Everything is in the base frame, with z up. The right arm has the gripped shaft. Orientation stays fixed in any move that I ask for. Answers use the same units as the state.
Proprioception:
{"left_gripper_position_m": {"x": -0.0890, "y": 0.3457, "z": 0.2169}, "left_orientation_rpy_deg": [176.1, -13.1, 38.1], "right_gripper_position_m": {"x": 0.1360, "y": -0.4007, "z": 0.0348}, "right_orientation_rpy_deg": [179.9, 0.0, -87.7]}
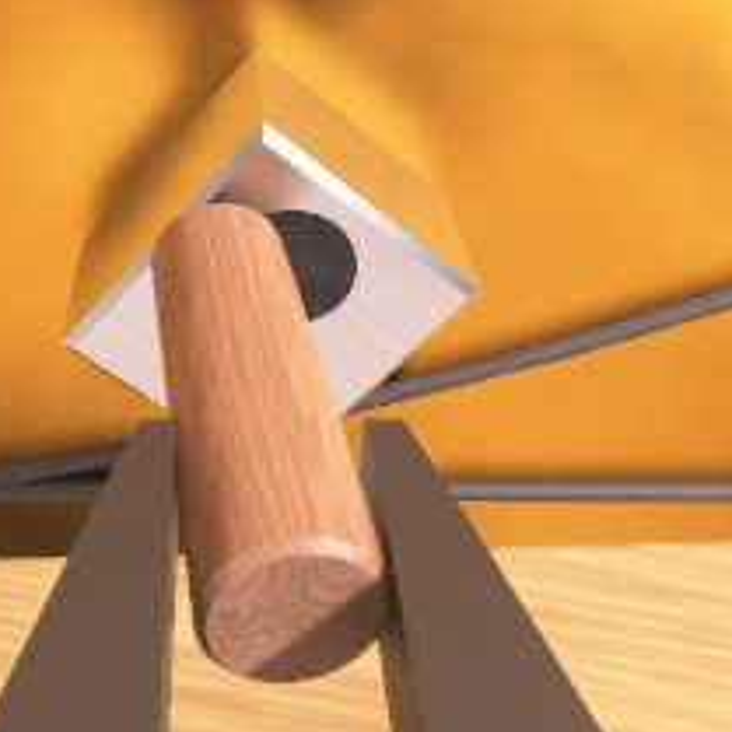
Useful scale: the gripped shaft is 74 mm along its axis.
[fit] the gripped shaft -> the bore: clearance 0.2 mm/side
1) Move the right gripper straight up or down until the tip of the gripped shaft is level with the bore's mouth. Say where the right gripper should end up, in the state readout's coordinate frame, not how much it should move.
{"x": 0.1360, "y": -0.4007, "z": 0.0335}
